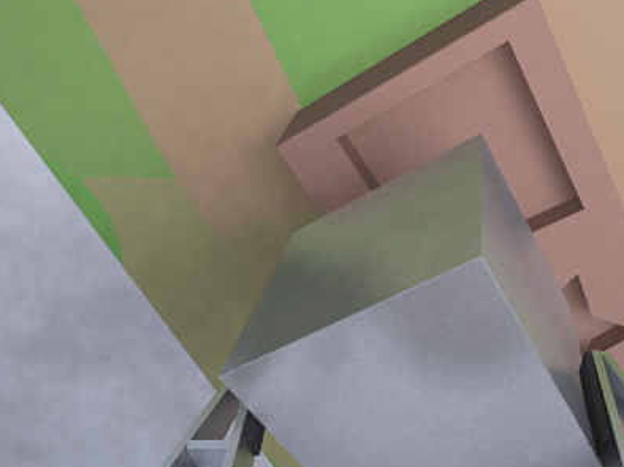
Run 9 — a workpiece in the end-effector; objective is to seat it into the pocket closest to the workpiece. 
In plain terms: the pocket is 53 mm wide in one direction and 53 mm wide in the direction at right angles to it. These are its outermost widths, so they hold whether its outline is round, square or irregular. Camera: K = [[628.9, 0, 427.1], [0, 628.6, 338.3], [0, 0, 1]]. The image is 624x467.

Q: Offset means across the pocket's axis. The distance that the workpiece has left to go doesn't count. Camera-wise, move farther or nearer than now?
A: Nearer
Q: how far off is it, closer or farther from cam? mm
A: farther, 10 mm
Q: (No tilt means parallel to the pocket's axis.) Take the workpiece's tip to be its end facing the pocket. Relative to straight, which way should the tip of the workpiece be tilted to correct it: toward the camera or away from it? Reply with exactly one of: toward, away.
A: toward
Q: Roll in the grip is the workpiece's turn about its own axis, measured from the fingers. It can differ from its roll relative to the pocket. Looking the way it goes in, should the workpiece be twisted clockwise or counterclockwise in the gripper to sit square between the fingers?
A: It should be twisted clockwise in the gripper.
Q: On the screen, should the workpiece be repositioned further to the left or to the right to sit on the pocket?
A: It should be repositioned further to the right.
